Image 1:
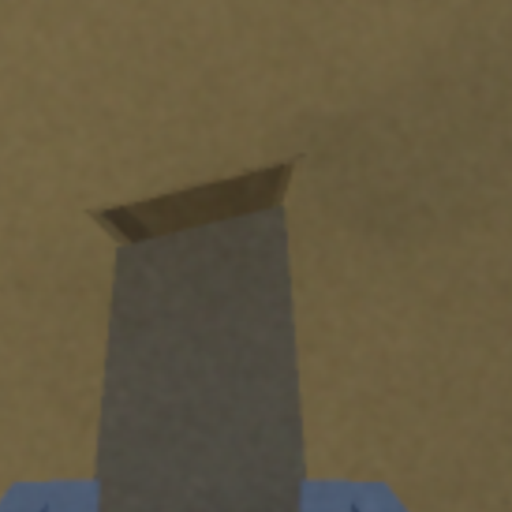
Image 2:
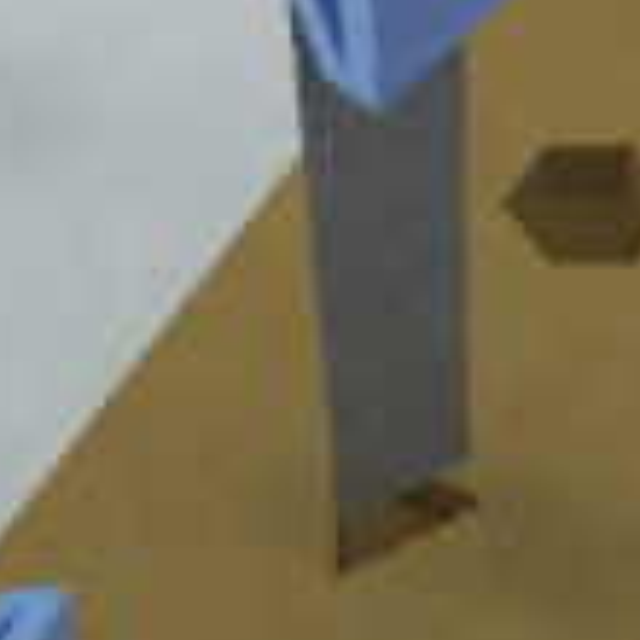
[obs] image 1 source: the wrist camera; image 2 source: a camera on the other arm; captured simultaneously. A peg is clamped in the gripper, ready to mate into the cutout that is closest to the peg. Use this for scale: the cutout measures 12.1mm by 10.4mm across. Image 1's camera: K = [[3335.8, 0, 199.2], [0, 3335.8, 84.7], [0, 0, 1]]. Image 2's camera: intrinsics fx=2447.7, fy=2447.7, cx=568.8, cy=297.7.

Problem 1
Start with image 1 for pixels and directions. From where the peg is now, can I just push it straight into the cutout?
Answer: Yes. It's lined up and straight, so guide it straight in.

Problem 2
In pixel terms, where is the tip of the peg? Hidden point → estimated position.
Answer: (213, 270)

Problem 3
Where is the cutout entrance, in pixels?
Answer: (211, 243)

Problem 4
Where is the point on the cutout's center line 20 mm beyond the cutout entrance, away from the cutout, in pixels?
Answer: (212, 347)

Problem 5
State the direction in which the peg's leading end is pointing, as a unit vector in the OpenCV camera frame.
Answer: [0.00, -0.23, 0.97]

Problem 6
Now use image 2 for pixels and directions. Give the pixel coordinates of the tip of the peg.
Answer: (384, 465)

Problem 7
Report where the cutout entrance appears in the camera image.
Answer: (388, 499)

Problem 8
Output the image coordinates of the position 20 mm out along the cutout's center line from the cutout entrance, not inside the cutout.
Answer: (378, 331)

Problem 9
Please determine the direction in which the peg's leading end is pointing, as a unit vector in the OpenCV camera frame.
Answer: [-0.02, 0.60, 0.80]

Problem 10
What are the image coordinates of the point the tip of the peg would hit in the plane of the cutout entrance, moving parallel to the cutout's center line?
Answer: (386, 502)

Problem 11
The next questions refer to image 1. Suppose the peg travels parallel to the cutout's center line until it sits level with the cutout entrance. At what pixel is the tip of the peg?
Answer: (213, 247)

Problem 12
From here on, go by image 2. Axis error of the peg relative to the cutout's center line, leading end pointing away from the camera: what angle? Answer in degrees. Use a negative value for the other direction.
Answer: 0
